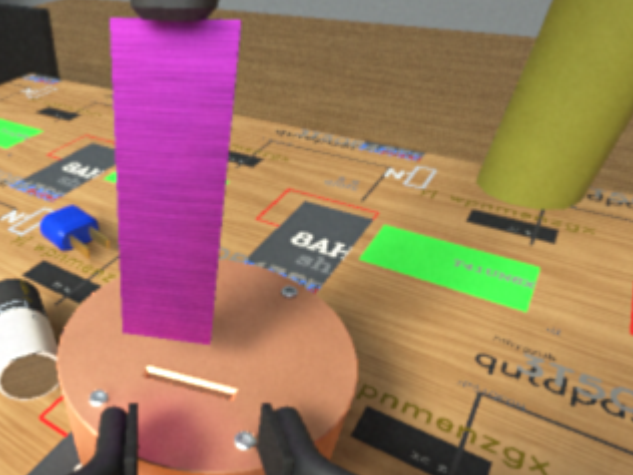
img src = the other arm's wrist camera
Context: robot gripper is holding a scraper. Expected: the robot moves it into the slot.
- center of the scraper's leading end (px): (165, 338)
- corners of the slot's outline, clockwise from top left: (148, 369), (233, 391), (231, 398), (145, 375)
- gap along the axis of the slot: 13.9 mm
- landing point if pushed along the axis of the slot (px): (166, 372)
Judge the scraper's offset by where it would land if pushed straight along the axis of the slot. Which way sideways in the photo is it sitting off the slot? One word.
left
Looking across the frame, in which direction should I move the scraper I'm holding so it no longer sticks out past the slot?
To the right.
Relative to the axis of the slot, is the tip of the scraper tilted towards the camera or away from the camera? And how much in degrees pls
8 degrees towards
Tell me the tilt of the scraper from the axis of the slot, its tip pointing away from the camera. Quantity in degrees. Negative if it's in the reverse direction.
-8
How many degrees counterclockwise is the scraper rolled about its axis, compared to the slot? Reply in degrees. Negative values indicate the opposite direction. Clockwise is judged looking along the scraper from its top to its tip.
9
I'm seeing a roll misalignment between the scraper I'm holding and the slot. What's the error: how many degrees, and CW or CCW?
9° CCW
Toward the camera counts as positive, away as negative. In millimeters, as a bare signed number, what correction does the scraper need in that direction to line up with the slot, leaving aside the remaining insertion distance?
4.1
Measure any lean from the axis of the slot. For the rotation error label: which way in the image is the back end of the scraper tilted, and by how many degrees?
Right, 2°
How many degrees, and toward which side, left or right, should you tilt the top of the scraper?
2 degrees, left
